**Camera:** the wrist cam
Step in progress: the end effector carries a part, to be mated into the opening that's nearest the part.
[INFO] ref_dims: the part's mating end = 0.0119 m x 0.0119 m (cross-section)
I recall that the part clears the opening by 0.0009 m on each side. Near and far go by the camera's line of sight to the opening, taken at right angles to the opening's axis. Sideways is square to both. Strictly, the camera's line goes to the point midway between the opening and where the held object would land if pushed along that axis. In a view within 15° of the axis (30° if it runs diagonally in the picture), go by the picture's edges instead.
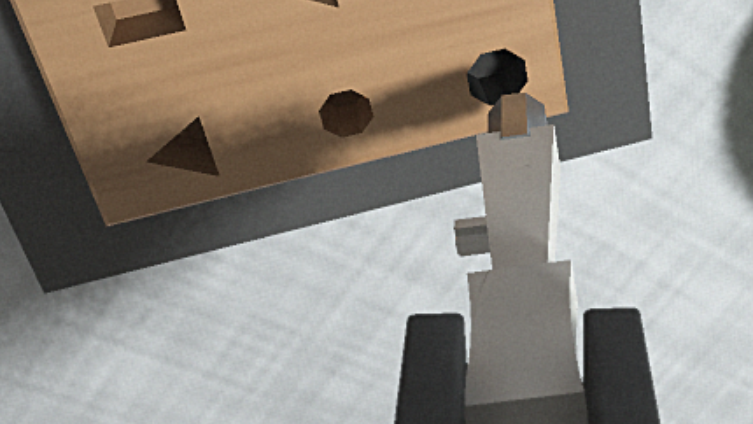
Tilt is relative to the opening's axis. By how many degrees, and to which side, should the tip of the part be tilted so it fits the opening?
12° to the left
